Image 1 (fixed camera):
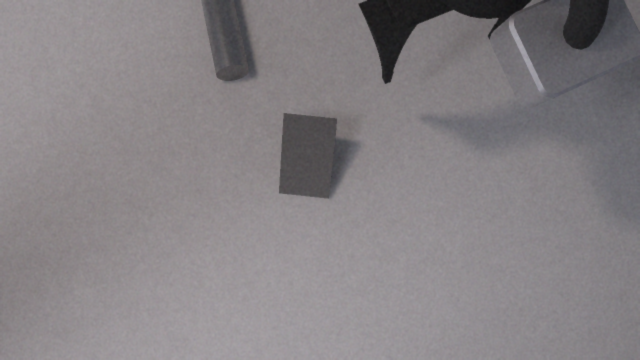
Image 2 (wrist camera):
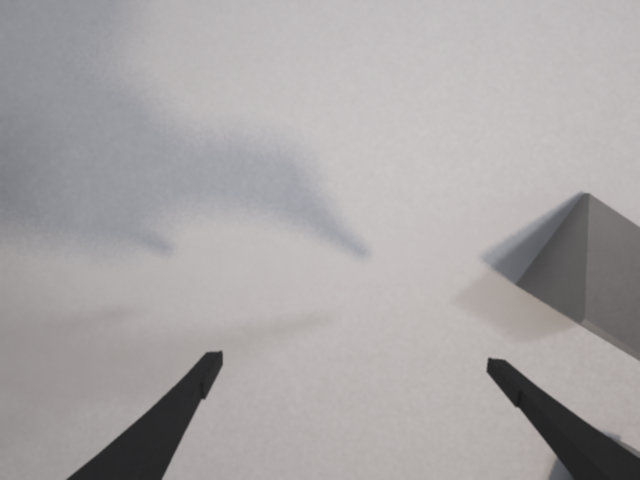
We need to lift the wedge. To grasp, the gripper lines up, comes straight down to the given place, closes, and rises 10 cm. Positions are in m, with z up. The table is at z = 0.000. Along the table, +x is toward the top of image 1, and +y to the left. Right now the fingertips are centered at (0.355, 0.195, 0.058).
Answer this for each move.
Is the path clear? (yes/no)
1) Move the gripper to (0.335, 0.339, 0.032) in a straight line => yes
